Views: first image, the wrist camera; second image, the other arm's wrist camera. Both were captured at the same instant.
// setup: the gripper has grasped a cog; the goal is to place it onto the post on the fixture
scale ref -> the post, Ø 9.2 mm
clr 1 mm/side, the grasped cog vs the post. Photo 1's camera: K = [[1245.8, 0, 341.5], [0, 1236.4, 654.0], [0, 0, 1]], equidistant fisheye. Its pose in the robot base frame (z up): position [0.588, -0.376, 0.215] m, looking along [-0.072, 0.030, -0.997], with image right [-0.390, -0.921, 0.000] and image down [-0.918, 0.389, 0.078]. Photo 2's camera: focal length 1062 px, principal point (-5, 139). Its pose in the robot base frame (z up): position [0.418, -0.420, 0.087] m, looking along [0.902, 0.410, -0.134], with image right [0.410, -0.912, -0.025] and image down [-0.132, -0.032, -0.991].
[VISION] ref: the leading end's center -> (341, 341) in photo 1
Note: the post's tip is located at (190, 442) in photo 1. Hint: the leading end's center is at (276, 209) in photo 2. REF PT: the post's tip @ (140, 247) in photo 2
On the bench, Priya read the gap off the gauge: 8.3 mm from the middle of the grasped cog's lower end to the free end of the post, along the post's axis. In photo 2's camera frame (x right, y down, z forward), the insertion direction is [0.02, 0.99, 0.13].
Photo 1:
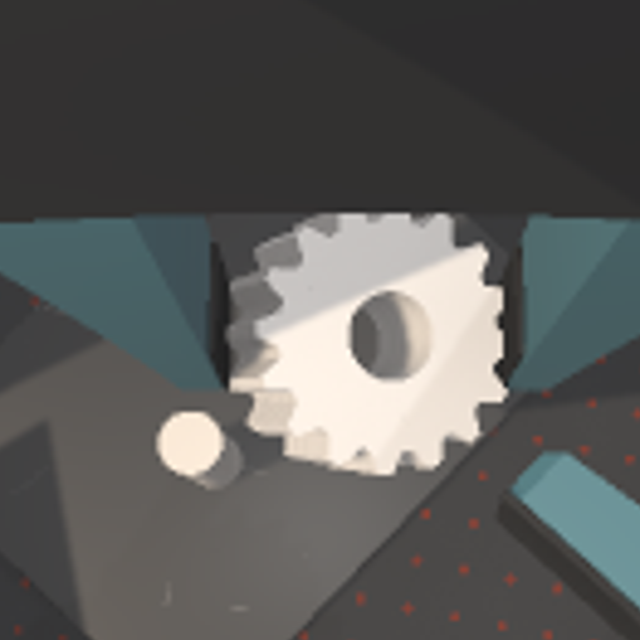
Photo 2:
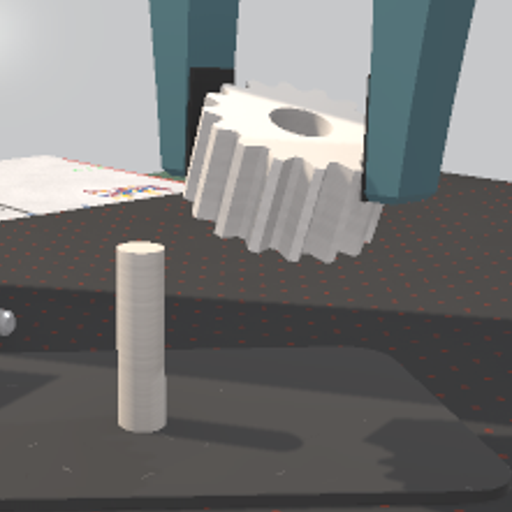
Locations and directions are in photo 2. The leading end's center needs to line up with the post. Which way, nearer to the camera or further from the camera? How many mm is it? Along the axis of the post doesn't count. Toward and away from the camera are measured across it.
Further, 2.1 mm
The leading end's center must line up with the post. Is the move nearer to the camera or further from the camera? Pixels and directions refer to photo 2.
Further
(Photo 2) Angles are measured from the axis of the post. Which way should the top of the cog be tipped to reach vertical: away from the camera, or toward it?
away
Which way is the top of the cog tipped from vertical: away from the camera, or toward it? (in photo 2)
toward
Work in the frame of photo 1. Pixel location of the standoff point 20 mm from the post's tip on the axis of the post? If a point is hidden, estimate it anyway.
(171, 428)
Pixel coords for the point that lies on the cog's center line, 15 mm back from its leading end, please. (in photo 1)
(382, 337)
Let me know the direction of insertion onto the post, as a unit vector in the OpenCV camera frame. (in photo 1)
[0.00, -0.08, 1.00]
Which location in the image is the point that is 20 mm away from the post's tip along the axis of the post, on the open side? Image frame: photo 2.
(139, 144)
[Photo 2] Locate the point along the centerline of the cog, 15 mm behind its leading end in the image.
(296, 137)
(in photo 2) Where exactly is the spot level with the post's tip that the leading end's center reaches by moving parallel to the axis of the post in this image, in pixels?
(275, 253)
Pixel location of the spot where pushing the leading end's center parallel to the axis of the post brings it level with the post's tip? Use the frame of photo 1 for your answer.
(341, 351)
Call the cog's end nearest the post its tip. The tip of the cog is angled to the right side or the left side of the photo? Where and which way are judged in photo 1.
It is angled to the left side.
